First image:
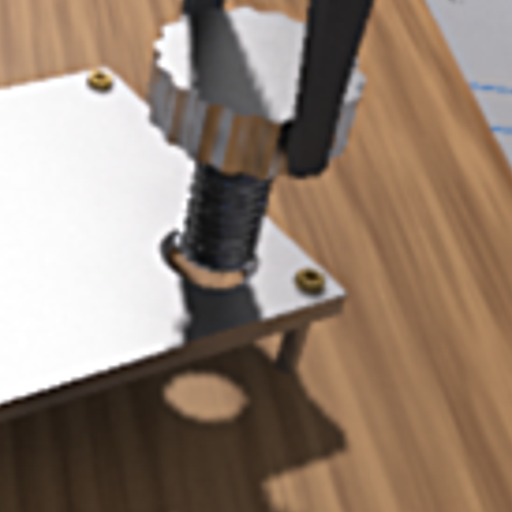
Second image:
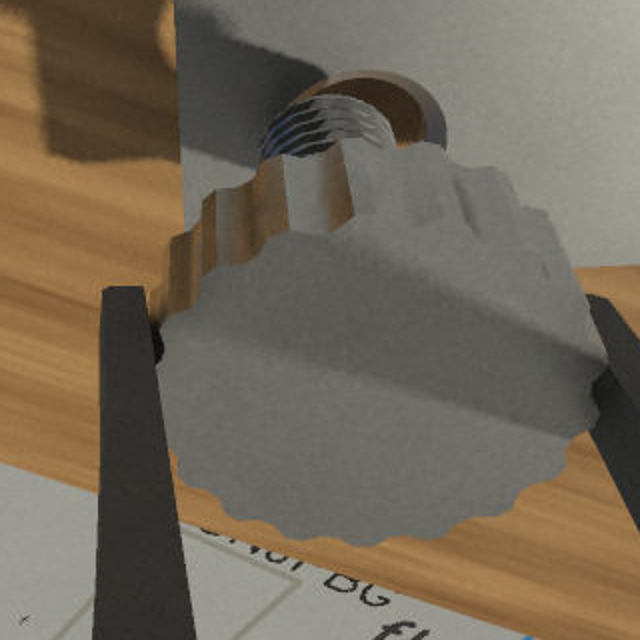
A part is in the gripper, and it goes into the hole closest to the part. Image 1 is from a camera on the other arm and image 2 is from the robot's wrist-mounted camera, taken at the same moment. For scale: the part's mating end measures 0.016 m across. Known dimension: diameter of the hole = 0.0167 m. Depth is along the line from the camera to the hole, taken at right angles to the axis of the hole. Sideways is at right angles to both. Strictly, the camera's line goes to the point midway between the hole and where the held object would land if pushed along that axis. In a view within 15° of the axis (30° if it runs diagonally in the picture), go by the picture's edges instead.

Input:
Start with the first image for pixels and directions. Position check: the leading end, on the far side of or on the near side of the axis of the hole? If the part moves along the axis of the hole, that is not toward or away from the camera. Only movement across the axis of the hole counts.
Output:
near side
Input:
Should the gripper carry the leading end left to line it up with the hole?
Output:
yes
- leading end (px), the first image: x=215, y=250
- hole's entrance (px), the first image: x=209, y=255
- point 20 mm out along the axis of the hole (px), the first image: x=227, y=174
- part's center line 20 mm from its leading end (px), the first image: x=234, y=168
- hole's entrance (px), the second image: x=356, y=147
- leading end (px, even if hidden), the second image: x=323, y=152
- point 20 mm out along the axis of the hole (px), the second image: x=379, y=239
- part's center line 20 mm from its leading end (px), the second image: x=339, y=247
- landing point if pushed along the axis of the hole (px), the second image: x=319, y=131
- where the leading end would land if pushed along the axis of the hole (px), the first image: x=211, y=270
